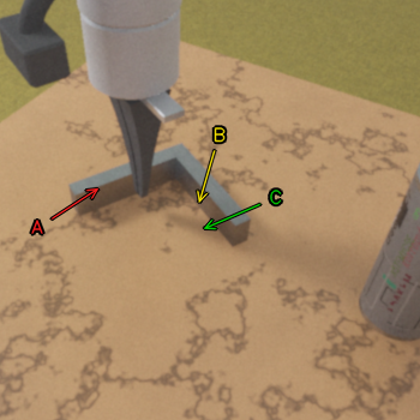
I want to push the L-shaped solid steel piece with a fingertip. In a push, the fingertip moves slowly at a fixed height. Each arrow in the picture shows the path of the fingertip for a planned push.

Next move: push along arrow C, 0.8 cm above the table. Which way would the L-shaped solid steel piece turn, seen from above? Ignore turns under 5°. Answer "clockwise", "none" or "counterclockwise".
clockwise
